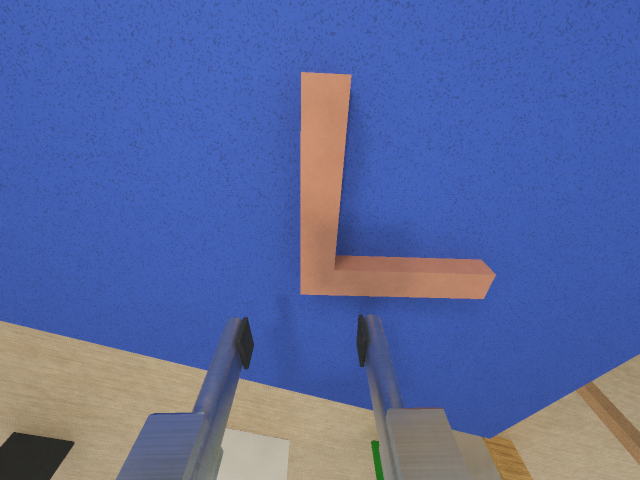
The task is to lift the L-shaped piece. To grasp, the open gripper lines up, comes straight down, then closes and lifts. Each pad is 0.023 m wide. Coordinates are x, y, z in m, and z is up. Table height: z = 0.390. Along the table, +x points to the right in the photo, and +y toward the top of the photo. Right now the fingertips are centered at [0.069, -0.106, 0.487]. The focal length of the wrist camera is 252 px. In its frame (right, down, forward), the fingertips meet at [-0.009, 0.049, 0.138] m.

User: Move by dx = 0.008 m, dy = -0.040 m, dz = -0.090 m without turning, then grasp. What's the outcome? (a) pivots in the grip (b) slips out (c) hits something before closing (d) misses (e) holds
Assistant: c

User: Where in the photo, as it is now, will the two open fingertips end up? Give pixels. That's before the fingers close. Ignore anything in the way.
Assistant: [287, 280] and [349, 279]

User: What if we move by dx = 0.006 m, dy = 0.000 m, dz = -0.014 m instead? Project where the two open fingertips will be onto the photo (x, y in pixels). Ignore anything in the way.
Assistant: [266, 311] and [363, 309]

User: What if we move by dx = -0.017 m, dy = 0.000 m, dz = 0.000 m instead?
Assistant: [221, 331] and [326, 329]
